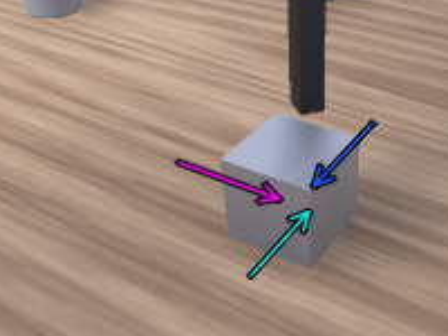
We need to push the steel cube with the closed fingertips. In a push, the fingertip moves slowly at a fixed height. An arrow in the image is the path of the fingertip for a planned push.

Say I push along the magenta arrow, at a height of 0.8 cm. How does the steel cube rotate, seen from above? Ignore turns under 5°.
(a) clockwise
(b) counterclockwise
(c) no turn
c

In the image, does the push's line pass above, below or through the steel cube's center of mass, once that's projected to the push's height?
Through it

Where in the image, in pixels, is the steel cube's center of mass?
[292, 188]

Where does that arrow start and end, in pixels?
From [178, 162] to [278, 198]
